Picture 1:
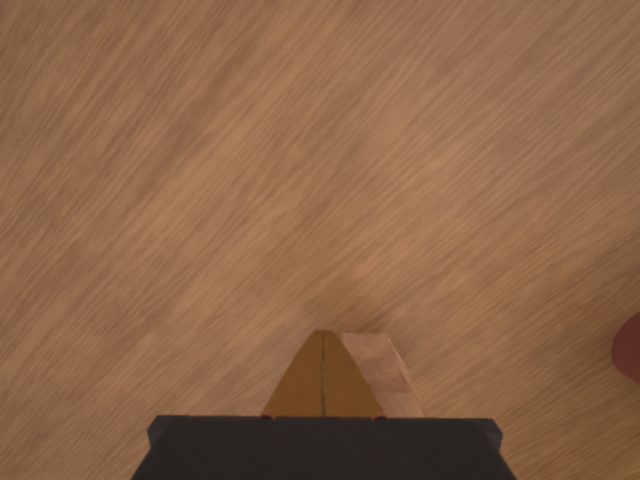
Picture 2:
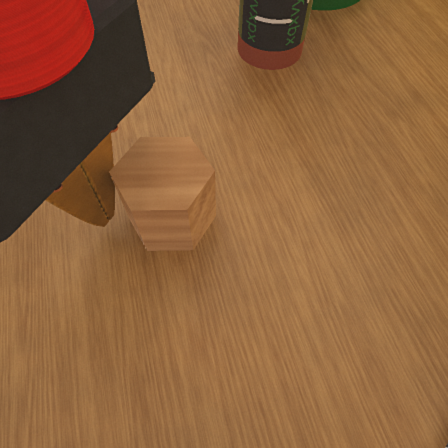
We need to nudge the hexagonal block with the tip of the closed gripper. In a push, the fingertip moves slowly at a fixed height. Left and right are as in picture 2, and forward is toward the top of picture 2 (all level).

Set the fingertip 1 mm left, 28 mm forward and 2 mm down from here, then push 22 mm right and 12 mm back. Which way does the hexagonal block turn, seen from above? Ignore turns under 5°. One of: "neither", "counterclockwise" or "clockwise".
neither
